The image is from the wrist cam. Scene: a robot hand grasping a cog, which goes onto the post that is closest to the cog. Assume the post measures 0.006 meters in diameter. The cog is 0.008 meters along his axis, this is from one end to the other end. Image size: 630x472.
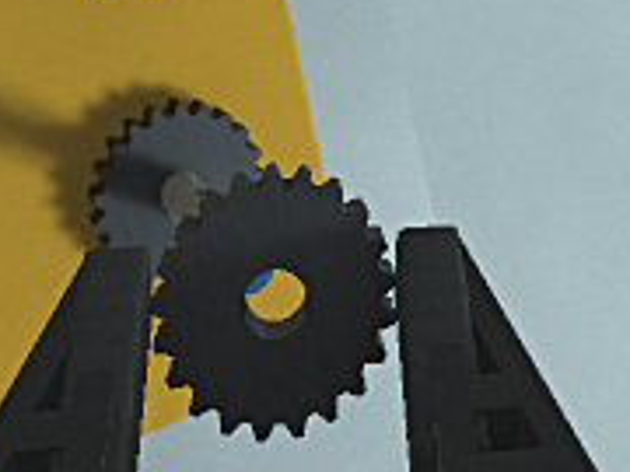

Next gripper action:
Tilt the cog's back end 15° right and 3° down in the image, pivoting on its leading end. Shift the cog 1 mm down in the image. Then push it straight on.
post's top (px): [250, 268]
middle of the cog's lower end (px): [275, 287]
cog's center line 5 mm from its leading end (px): [275, 298]
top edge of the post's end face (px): [251, 246]
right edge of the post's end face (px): [270, 266]
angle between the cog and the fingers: 39°
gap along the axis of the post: 11 mm
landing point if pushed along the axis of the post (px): [251, 262]
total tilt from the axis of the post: 15°
